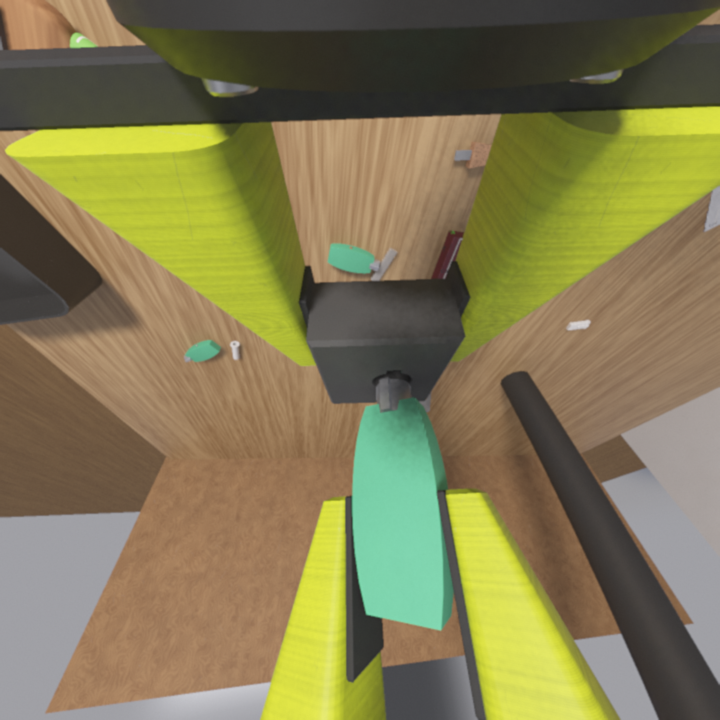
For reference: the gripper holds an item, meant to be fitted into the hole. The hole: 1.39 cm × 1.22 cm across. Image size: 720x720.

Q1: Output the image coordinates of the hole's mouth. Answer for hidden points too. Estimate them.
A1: [392, 381]
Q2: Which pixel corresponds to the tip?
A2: [393, 386]
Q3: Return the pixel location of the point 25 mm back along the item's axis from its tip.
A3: [399, 472]
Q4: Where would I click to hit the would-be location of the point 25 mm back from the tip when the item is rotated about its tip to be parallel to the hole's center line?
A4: [401, 472]
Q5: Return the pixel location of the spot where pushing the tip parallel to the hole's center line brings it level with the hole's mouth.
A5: [392, 384]
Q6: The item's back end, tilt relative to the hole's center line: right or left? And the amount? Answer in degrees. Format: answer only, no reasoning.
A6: 1 deg left
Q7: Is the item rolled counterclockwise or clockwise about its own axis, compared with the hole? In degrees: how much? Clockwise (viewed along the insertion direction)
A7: 28 deg counterclockwise
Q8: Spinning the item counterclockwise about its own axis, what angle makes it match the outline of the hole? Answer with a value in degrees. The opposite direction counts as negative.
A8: -28
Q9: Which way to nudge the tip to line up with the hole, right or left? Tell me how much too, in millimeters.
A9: 0.2 mm left
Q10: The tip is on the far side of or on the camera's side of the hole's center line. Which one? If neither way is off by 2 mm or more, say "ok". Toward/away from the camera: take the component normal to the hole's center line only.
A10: Far side
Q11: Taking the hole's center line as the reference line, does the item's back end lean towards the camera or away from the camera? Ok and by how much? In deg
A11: 2 deg towards
